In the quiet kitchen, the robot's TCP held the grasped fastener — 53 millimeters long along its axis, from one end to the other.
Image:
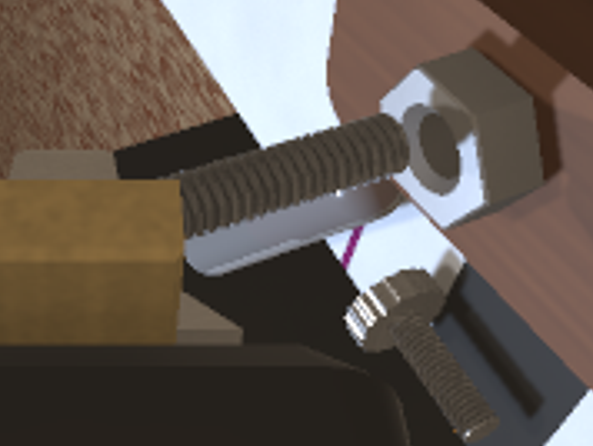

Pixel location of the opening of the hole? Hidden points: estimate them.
[429, 149]

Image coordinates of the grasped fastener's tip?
[391, 142]

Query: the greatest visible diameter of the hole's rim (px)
70 px

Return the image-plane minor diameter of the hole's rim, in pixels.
39 px

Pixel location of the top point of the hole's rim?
[417, 117]

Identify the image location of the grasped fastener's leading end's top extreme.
[381, 112]

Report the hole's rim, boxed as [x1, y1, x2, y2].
[408, 116, 452, 182]

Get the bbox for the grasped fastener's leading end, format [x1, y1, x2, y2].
[373, 112, 411, 173]

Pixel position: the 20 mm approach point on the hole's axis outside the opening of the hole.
[291, 196]

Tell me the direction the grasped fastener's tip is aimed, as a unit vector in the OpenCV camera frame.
[0.92, -0.26, 0.28]

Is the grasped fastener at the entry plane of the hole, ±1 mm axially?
No

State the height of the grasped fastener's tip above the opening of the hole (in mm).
6.6 mm

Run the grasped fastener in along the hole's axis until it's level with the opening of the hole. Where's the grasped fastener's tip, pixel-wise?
[436, 127]

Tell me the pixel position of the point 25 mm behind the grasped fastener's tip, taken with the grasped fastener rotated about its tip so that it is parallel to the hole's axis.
[209, 202]

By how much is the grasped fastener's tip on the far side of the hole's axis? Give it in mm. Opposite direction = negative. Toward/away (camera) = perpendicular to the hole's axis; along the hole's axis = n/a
-3.1

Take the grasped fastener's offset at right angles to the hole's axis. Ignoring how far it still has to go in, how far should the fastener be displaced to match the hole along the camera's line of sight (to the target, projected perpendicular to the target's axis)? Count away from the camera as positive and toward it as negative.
+3.1 mm

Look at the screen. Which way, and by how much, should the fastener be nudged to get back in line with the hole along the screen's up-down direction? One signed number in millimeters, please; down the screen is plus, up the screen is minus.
+2.3 mm

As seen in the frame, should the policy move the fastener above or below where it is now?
Below
